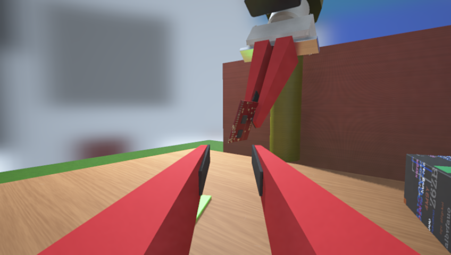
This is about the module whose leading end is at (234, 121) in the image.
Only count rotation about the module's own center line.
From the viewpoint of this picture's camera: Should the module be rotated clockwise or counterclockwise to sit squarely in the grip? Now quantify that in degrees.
18.2° counterclockwise
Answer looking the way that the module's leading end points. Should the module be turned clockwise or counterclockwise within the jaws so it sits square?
clockwise
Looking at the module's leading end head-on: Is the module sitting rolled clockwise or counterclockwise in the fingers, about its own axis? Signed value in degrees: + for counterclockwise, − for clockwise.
-18.2
